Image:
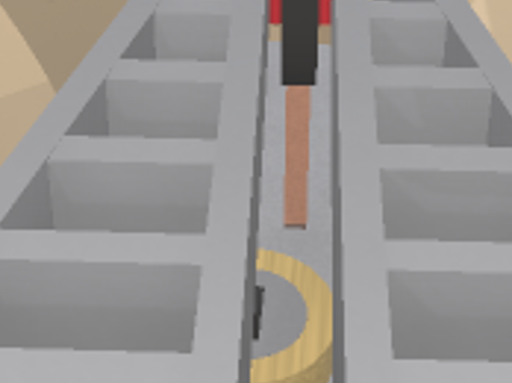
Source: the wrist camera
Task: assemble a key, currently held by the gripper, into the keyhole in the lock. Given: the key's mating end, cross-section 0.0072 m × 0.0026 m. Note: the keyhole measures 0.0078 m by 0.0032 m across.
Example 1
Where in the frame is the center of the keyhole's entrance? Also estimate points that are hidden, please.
[246, 312]
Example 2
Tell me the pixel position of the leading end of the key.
[295, 222]
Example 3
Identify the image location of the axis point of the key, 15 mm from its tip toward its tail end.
[297, 119]
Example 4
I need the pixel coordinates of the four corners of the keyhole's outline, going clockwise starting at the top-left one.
[235, 284], [264, 286], [258, 340], [227, 338]
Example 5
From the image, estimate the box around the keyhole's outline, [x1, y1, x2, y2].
[227, 284, 264, 340]
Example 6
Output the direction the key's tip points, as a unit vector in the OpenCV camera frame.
[-0.01, 0.87, 0.50]
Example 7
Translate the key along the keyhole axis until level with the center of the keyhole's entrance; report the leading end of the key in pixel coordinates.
[294, 229]
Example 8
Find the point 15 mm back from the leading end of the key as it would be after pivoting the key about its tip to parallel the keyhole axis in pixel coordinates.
[299, 119]
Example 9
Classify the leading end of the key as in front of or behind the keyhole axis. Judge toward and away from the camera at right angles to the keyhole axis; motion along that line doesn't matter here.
Behind
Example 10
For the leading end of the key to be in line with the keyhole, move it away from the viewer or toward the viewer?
Toward
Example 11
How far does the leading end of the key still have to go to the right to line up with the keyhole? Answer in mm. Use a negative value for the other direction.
-5.1
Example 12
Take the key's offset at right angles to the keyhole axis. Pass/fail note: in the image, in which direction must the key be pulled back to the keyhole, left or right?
Left
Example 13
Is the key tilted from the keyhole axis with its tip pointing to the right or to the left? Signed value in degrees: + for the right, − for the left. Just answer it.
+1
